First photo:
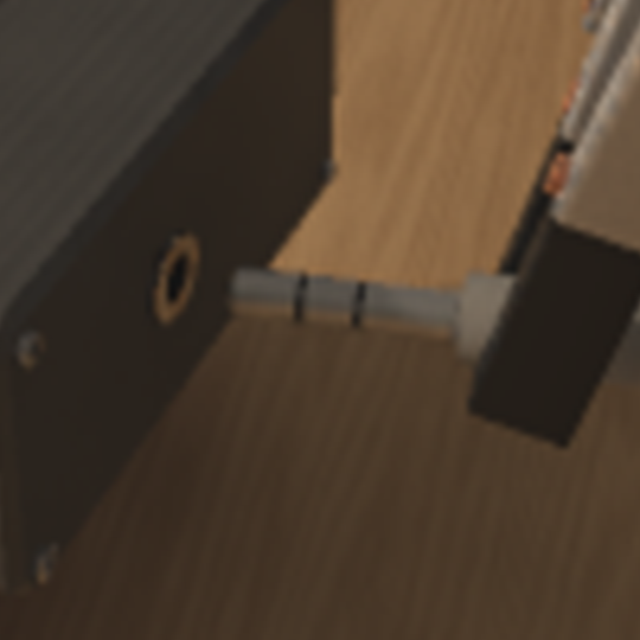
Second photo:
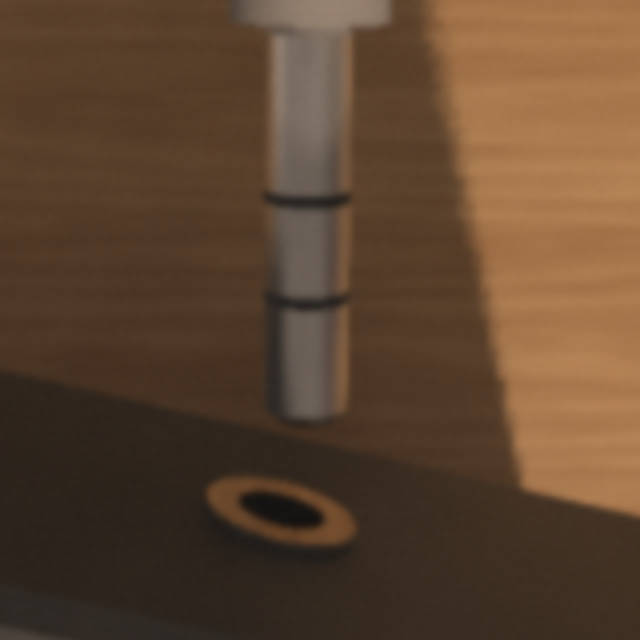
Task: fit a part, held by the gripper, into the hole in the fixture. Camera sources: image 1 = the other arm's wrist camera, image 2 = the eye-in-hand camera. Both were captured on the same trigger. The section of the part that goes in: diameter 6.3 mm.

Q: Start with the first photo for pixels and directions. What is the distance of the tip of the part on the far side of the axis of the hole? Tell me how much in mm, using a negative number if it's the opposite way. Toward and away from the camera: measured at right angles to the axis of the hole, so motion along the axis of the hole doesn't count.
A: -0.5
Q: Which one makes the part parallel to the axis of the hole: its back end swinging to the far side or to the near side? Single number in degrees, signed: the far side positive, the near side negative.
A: -9
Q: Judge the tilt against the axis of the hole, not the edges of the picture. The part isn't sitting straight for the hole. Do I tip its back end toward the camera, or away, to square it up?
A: Toward
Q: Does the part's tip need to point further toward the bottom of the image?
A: No
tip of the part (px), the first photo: [230, 289]
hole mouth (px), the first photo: [177, 278]
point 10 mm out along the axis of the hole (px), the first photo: [247, 298]
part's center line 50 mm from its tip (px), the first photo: [621, 337]
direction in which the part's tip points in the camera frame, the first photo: [-0.98, -0.10, 0.14]
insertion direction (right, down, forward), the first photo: [-0.92, -0.22, 0.31]
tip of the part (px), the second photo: [304, 417]
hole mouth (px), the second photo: [281, 510]
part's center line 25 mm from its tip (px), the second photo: [308, 88]
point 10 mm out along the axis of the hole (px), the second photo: [311, 385]
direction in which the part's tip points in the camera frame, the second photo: [-0.01, 1.00, 0.09]
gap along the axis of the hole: 7.6 mm
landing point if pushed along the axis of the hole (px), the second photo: [281, 513]
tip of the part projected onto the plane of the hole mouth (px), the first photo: [176, 274]
